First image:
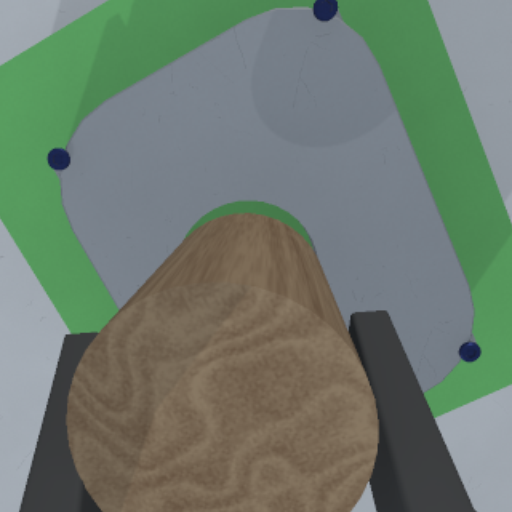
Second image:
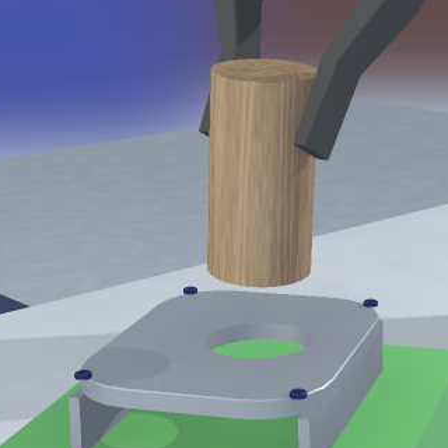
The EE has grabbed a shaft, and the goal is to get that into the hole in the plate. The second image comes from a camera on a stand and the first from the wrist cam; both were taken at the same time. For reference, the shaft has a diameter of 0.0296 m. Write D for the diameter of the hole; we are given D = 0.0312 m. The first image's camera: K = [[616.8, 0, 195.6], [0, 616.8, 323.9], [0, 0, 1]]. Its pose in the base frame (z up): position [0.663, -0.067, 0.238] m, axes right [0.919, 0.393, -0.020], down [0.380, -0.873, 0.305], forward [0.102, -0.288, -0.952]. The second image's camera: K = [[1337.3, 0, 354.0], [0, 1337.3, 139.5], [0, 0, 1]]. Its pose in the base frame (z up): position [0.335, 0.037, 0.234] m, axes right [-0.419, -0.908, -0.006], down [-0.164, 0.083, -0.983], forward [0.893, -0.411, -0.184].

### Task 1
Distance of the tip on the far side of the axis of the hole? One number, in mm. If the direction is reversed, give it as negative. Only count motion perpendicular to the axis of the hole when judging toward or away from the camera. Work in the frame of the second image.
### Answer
-2.1
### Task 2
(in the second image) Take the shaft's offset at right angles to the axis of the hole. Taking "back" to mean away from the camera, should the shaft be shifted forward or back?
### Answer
back
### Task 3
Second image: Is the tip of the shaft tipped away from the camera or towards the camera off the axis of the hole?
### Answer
Away
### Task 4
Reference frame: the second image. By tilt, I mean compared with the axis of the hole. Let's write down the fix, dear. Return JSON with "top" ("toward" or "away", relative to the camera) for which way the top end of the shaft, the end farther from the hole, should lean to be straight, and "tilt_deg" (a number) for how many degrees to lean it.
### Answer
{"top": "away", "tilt_deg": 5}
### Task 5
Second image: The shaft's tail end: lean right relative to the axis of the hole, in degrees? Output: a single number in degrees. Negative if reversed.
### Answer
+3
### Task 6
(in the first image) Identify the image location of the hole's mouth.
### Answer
(246, 272)
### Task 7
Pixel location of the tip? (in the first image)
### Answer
(243, 294)
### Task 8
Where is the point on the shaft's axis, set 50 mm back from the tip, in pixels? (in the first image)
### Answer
(224, 402)
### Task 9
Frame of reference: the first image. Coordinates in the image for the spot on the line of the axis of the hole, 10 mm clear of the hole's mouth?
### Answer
(249, 283)
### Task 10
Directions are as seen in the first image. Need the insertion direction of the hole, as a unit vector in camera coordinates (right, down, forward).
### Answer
[0.02, -0.31, 0.95]
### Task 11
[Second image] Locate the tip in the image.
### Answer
(259, 268)
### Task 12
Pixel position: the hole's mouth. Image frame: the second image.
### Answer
(258, 339)
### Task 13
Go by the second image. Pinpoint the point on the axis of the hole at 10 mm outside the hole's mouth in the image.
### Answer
(258, 306)
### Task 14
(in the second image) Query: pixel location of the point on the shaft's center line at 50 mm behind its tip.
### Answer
(264, 97)
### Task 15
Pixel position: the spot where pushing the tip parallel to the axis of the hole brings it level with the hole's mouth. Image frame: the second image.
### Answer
(260, 342)
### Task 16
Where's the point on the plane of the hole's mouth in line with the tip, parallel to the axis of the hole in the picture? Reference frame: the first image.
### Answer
(238, 267)
